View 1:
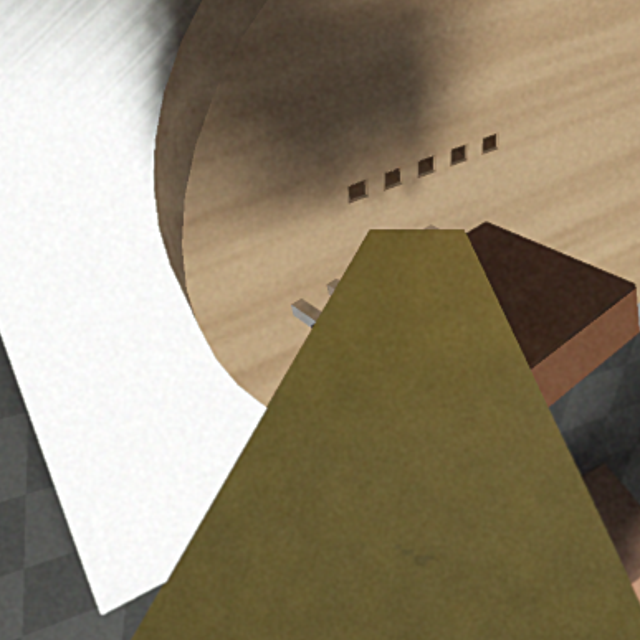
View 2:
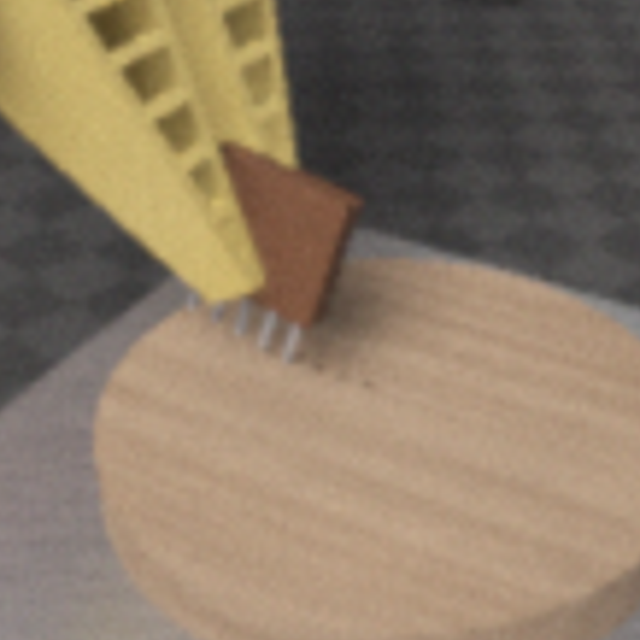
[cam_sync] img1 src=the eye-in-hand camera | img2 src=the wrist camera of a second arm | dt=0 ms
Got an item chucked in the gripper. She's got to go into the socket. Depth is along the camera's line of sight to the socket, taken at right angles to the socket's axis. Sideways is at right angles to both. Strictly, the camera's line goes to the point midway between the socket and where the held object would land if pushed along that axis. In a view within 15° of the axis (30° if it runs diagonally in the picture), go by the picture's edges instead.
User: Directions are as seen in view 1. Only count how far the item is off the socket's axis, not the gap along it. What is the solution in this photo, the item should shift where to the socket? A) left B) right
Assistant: B
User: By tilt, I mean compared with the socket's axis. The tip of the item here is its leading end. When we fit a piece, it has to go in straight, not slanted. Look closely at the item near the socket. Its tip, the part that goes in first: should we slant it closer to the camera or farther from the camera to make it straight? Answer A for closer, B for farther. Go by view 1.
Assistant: A
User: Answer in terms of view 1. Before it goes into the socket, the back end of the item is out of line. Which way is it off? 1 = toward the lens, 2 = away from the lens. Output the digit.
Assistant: 1
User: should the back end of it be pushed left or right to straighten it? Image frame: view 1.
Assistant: left
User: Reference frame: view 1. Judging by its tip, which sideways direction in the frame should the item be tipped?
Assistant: Right
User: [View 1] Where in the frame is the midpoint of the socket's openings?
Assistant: [426, 166]
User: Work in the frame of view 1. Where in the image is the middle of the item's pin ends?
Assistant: [366, 267]
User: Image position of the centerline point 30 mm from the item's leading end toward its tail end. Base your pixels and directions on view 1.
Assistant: [546, 367]
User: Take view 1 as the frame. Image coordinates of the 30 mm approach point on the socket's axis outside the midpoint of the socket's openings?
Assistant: [568, 312]
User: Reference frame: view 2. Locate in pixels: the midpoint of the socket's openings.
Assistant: [320, 366]
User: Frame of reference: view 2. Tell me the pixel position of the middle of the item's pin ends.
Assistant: [239, 333]
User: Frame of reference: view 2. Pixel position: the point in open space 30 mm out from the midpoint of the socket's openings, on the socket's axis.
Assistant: [320, 218]
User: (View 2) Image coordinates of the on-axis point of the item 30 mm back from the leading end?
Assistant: [286, 179]
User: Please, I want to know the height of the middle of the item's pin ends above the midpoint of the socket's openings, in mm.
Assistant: 6.5 mm
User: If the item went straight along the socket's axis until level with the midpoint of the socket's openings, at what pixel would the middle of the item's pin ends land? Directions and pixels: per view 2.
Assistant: [241, 364]
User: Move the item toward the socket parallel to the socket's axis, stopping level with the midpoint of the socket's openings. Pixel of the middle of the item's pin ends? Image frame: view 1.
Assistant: [343, 236]
